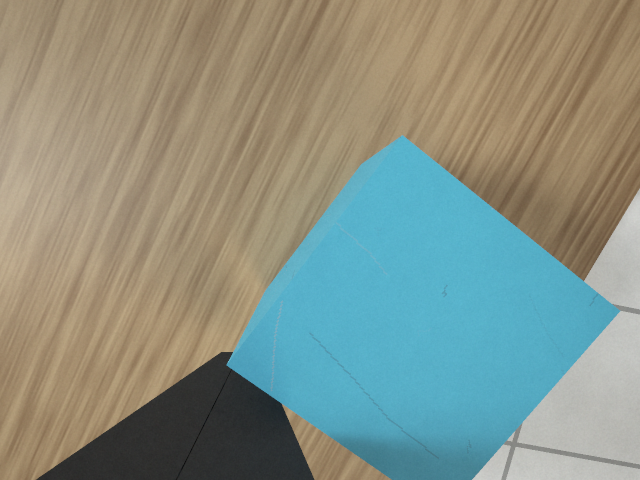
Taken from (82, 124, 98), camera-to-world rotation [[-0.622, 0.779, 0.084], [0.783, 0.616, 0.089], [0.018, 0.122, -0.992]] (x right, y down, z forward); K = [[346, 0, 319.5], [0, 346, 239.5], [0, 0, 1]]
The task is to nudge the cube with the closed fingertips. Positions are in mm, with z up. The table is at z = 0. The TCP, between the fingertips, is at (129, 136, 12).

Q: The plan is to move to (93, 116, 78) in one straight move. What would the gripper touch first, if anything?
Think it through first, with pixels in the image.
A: Path of the gripper's tip: (242, 368) to (95, 248)
Height above the table: 12 mm to 78 mm
After 10 mm, a finger hits the cube at (279, 401).
Answer: The cube

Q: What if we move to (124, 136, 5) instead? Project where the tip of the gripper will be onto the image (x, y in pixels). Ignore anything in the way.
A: (258, 343)
